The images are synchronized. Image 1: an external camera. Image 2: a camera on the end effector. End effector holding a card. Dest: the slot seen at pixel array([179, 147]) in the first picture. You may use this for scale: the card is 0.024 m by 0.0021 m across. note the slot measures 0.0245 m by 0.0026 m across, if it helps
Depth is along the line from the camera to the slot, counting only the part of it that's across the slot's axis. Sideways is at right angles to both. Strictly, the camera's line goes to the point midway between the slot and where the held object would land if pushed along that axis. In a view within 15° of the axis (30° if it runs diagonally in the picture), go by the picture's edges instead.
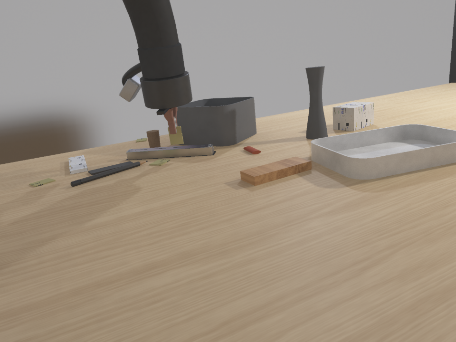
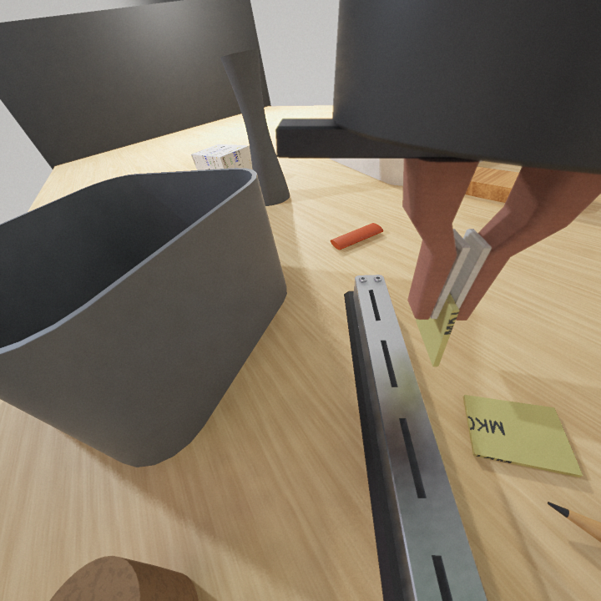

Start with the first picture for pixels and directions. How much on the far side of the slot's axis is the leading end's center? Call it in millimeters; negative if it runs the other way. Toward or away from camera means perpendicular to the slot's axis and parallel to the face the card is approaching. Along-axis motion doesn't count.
-14.2

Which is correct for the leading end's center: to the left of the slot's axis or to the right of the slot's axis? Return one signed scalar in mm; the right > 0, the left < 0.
-2.2
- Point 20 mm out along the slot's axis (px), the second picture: x=396, y=332
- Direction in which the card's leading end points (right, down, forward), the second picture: [0.16, 0.71, 0.69]
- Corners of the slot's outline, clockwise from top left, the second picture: x=380, y=340, x=385, y=340, x=397, y=387, x=391, y=387

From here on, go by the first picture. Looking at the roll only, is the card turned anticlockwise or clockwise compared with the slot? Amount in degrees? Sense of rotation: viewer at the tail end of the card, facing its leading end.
0 deg
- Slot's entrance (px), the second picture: x=388, y=361

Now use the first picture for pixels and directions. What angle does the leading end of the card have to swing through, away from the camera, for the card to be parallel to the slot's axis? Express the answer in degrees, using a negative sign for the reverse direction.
5

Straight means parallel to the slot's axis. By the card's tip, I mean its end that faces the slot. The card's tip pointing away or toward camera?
toward
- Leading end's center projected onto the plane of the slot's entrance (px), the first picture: x=178, y=149
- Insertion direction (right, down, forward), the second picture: [0.07, 0.74, 0.67]
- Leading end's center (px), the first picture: x=177, y=144
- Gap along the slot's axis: 10.8 mm
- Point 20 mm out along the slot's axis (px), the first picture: x=177, y=137
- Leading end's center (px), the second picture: x=425, y=341
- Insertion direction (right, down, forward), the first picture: [0.11, 0.92, 0.38]
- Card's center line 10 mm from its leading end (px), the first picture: x=176, y=138
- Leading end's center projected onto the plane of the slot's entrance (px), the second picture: x=419, y=357
